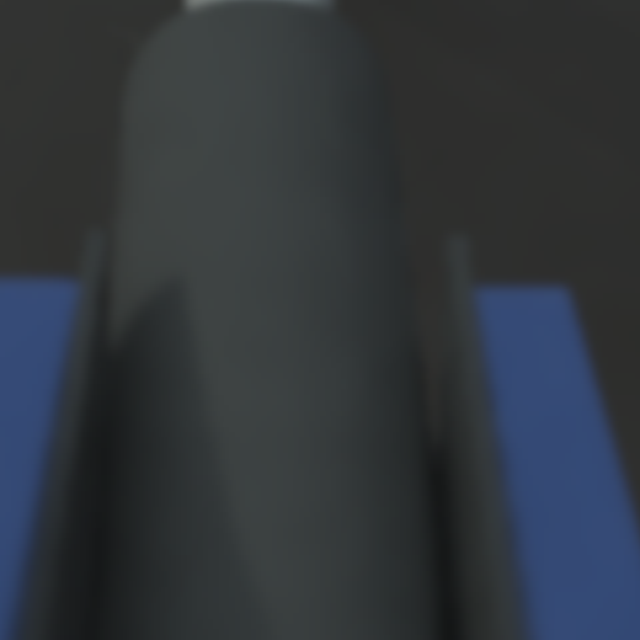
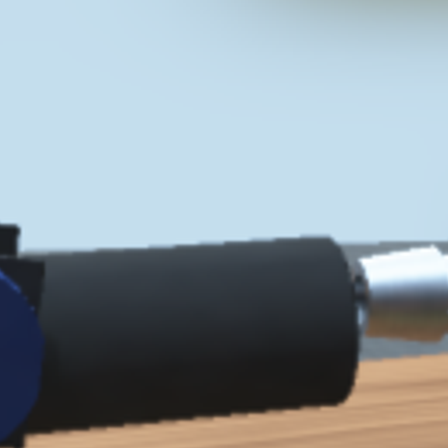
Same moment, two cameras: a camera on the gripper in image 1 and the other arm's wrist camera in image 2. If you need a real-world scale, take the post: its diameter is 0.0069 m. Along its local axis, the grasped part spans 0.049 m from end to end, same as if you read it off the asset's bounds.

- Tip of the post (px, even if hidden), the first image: (258, 58)
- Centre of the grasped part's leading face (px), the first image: (257, 106)
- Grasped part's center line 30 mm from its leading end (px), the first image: (269, 540)
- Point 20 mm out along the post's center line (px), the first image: (250, 299)
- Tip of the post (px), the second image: (359, 298)
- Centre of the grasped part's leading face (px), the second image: (335, 320)
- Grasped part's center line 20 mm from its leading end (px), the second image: (48, 343)
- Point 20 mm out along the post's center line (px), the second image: (73, 309)
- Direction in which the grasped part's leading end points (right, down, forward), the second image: [0.94, -0.07, 0.33]
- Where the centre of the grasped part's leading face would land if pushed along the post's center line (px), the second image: (359, 319)
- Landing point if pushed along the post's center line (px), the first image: (257, 87)
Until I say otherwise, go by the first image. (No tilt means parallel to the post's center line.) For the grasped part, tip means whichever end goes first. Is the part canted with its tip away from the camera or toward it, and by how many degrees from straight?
Tip toward the camera, 2°
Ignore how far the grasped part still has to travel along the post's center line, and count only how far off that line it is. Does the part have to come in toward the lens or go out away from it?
in
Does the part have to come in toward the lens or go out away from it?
in
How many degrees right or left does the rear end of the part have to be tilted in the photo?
2° left.
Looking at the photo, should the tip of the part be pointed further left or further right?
It should be pointed further right.
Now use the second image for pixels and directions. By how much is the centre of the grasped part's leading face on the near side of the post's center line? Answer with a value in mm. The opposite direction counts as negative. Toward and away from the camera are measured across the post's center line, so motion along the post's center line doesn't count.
0
